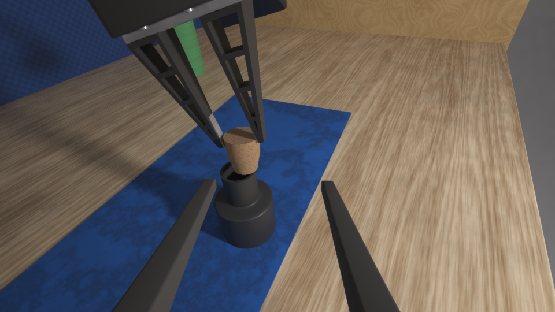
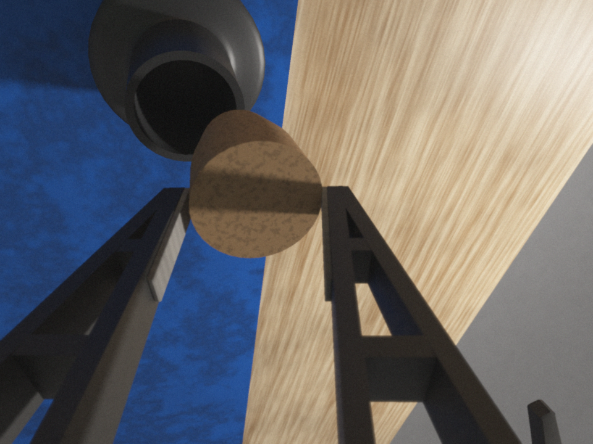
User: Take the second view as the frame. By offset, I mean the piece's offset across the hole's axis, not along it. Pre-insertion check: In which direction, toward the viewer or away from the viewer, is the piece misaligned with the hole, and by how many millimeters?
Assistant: Away from the viewer, 7.6 mm

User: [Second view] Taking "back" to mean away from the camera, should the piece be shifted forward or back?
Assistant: forward

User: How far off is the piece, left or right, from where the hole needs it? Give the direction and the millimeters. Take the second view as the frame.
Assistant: 12.1 mm right

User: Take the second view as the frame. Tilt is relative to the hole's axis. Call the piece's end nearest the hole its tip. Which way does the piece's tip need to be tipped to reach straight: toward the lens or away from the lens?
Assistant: Toward the lens, by 5°.

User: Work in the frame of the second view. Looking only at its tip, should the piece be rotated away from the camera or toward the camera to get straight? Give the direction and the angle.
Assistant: Toward the camera, 5°
